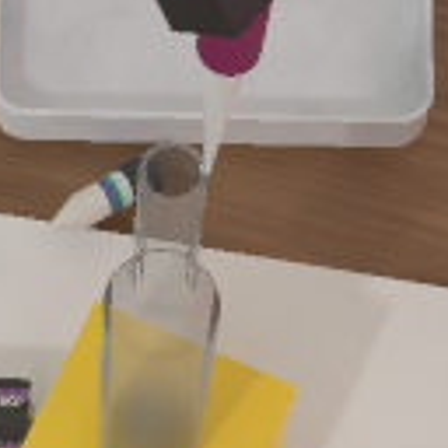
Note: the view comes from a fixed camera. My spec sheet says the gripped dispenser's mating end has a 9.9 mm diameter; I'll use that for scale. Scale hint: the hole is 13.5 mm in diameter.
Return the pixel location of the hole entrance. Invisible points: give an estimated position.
(173, 172)
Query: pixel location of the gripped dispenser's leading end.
(205, 171)
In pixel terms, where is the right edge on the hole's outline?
(200, 174)
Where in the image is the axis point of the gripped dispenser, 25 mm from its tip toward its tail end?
(216, 113)
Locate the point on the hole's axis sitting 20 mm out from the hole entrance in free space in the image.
(177, 124)
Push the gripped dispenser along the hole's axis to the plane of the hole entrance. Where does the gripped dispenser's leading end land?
(205, 172)
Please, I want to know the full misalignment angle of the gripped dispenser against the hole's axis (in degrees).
2
